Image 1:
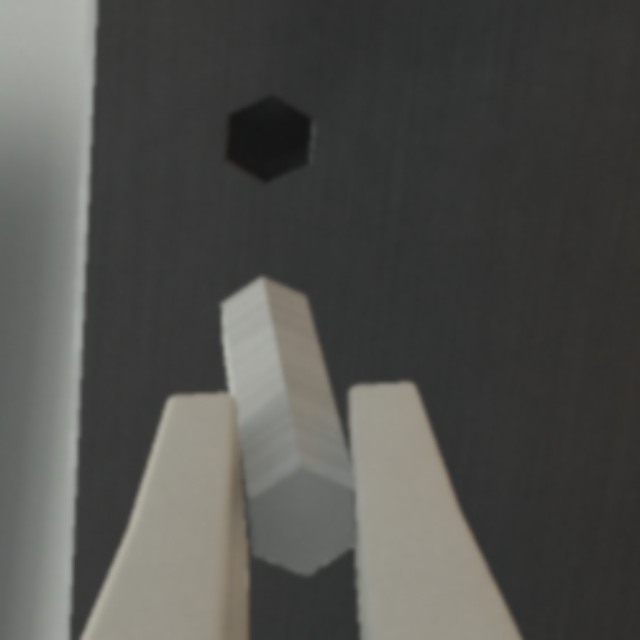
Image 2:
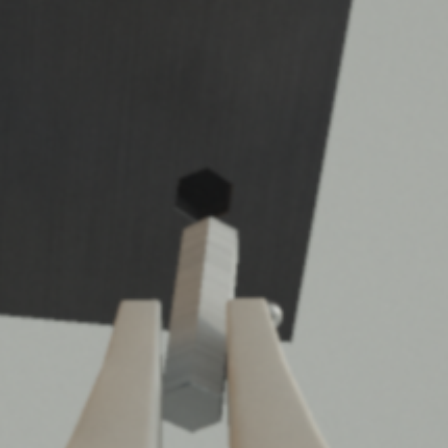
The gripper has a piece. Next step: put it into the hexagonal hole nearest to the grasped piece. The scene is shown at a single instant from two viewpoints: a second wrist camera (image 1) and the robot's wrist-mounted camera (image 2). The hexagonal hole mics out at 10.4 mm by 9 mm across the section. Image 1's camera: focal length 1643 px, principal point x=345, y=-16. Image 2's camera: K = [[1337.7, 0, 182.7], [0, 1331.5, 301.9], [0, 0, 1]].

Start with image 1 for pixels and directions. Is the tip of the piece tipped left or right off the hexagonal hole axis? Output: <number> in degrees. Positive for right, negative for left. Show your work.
Tip at x=265, y=321
30 mm back along its center line: x=295, y=475
If it were straight, that would be at x=263, y=527
The difference has a component of 31.6 px right
At about 13.33 px/mm, that's 31.6 / 13.33 = 2.4 mm
Its rear end leans asin(2.4 / 30) = 5° that way, so its tip points left
Answer: -5
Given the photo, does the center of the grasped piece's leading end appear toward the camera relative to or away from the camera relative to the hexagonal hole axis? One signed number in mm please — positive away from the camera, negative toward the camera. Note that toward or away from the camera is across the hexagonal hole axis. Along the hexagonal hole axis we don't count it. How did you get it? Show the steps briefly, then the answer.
Image 1: tip at x=265, y=321, hexagonal hole at x=269, y=140
Image 2: tip at x=210, y=241, hexagonal hole at x=203, y=196
Let g be the gap along the axis, d the offset away from image 1's camera, and s the offset to the right in image 1
s ≈ -0.4 mm
In image 1 it looks 16.7 mm out along the axis: 0.41 g + 0.91 d = 16.7
In image 2 it looks 6.7 mm out along the axis: 0.43 g - 0.9 d - 0.07 s = 6.7
Solving: g = 27.8 mm, d = 5.8 mm
Answer: 5.8
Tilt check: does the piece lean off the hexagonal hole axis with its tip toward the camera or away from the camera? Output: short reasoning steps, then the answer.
Tip at x=265, y=321
30 mm back along its center line: x=295, y=475
If it were straight, that would be at x=263, y=527
The difference has a component of 48.1 px toward the camera
At about 11.25 px/mm, that's 48.1 / 11.25 = 4.3 mm
Its rear end leans asin(4.3 / 30) = 8° that way, so its tip points away from the camera
Answer: away
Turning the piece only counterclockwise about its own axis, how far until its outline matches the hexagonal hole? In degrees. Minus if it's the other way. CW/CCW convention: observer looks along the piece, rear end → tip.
-7
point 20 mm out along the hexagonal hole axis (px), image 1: x=269, y=226
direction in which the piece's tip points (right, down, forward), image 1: [-0.12, -0.18, 0.98]
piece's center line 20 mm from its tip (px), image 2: x=200, y=325
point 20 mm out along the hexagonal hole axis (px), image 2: x=205, y=251
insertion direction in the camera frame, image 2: [0.00, -0.50, 0.87]
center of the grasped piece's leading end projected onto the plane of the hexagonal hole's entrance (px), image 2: x=207, y=164
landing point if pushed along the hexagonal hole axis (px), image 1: x=266, y=189
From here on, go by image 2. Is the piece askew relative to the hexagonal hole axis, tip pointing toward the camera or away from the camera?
toward
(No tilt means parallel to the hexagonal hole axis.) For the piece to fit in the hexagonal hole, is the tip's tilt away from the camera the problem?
No
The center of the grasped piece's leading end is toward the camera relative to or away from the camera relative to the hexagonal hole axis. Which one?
toward
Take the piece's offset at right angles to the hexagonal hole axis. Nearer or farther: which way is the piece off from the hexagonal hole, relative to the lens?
Nearer
